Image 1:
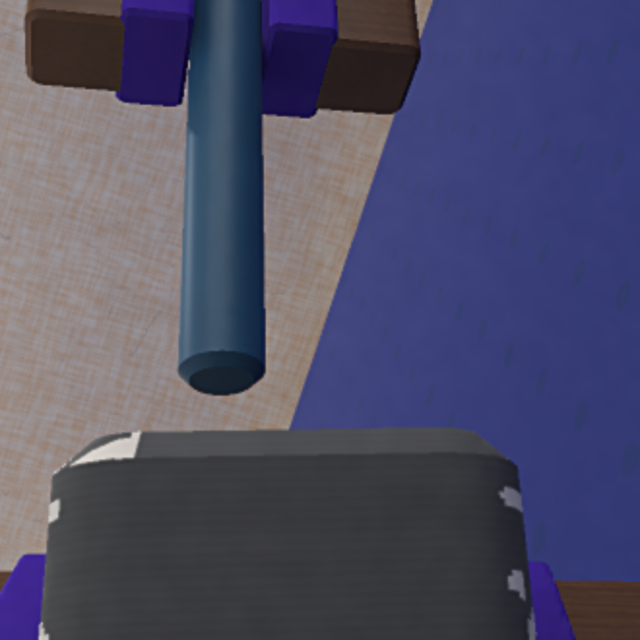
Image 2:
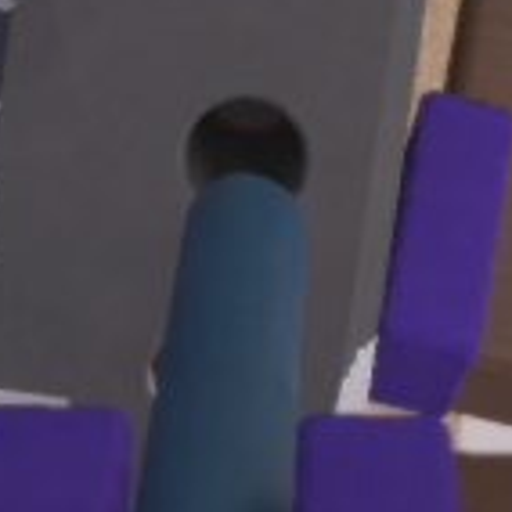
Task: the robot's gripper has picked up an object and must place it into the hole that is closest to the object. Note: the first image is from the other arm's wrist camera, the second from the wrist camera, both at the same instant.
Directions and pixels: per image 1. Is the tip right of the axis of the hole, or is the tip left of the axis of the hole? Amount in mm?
Left, 0.5 mm

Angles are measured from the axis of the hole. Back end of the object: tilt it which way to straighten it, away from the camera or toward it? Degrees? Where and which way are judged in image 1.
Toward the camera, 8°

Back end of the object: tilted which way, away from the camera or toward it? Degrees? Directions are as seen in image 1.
Away from the camera, 8°

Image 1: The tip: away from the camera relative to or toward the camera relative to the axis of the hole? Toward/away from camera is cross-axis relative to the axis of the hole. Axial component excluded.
Away

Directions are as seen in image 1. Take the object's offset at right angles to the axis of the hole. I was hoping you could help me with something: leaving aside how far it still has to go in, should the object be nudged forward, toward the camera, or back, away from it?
forward
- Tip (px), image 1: (221, 381)
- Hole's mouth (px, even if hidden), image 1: (227, 509)
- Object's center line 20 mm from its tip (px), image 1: (224, 179)
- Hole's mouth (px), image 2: (243, 159)
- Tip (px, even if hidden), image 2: (244, 225)
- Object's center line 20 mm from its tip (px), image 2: (227, 383)
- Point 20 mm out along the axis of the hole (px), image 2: (234, 244)
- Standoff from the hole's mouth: 10.4 mm
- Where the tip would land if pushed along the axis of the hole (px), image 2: (248, 182)
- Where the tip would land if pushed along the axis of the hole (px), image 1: (220, 513)

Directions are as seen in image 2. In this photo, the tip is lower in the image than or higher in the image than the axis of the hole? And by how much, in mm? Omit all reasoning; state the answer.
Lower, 1.5 mm

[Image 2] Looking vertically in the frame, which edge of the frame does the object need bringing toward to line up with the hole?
The top edge
